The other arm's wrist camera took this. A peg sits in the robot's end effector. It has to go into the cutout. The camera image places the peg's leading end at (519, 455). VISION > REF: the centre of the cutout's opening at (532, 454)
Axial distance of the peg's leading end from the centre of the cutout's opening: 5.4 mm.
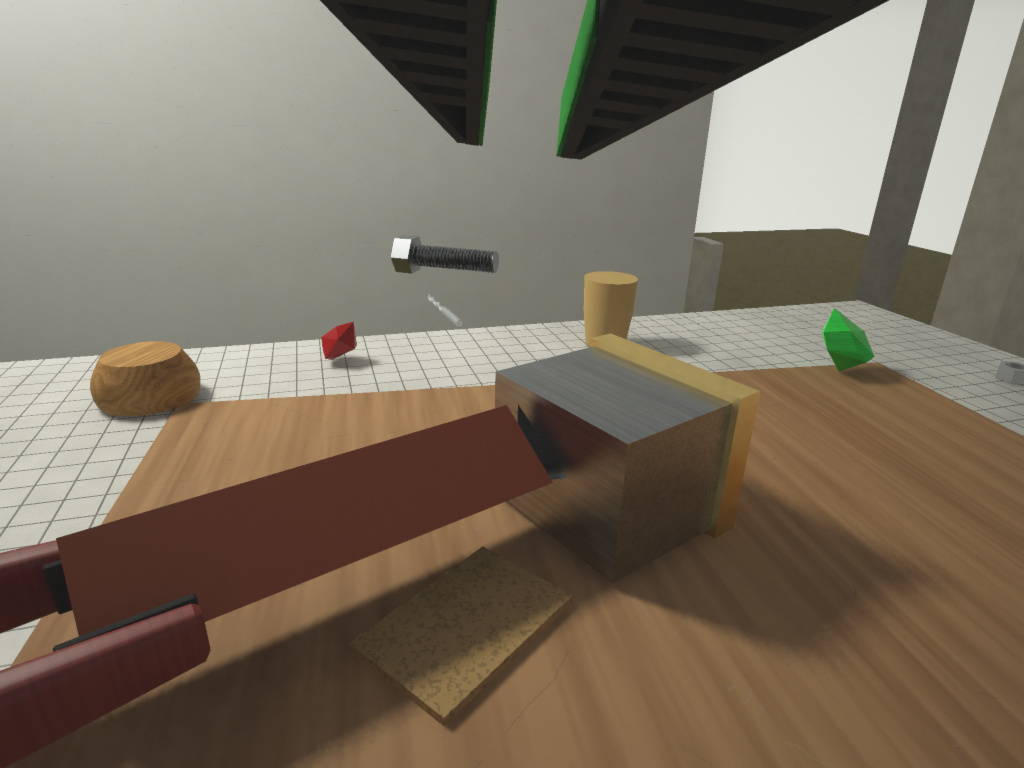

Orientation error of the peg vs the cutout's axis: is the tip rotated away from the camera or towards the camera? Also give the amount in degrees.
0°
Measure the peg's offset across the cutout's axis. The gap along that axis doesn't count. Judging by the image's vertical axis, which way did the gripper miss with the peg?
Up
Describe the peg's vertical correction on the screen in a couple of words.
Move it down
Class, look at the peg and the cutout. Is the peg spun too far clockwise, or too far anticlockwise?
clockwise
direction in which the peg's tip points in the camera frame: [0.80, -0.22, 0.55]
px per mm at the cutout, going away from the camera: 1.6
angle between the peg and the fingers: 0°
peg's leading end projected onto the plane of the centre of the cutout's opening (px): (531, 451)
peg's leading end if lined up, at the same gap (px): (520, 459)
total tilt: 0°
